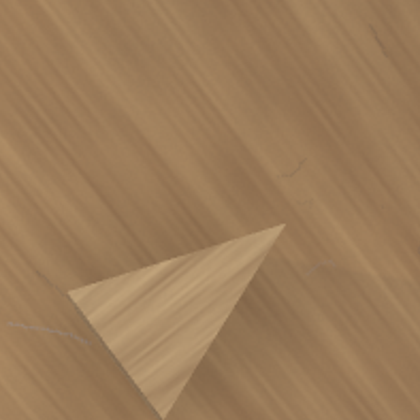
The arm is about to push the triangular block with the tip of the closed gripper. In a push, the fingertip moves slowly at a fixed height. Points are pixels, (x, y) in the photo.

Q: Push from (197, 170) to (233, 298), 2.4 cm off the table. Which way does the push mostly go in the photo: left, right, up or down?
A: down

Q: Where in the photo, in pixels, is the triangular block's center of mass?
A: (167, 321)

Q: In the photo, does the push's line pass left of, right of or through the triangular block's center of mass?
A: Right of it

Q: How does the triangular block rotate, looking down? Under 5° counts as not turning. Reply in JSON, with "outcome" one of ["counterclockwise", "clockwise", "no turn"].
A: {"outcome": "clockwise"}
